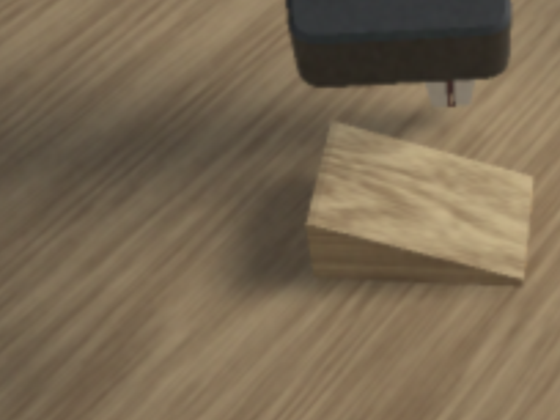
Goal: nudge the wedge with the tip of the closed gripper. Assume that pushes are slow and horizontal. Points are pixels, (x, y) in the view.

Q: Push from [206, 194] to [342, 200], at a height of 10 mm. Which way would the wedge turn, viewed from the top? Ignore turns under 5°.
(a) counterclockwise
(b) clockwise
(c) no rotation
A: c
